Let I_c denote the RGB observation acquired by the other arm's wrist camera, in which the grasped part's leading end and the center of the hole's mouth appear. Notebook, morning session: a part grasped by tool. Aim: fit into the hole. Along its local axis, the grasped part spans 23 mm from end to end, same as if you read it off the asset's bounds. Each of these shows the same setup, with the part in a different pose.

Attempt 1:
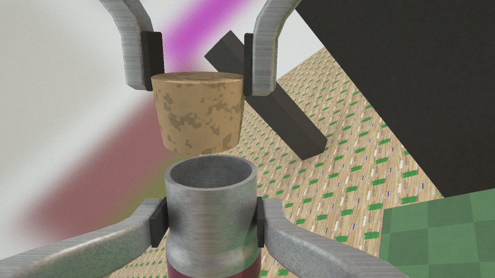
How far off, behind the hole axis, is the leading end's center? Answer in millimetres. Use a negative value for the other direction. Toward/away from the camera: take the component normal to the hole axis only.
-1
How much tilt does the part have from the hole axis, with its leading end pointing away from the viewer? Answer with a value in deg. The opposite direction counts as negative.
2
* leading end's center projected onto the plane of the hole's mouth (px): [203, 171]
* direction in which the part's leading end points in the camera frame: [-0.02, 0.95, 0.32]

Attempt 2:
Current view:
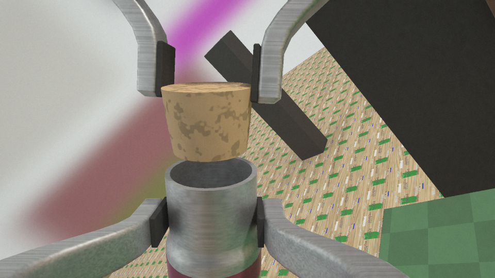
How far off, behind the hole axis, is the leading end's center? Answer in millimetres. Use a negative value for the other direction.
0
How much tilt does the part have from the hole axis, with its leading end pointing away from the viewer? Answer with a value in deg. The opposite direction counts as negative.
0
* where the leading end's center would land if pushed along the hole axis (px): [211, 170]
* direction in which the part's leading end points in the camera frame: [0.01, 0.96, 0.29]

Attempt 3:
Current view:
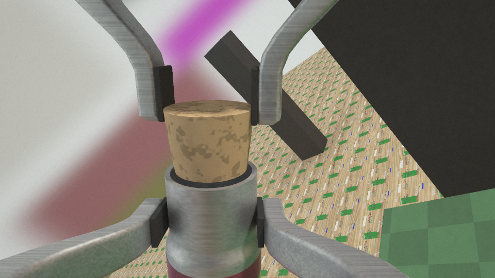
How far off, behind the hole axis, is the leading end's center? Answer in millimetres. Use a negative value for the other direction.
0
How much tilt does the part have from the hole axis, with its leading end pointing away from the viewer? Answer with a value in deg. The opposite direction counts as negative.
0
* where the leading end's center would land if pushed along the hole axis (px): [211, 170]
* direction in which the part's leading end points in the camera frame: [0.00, 0.96, 0.29]
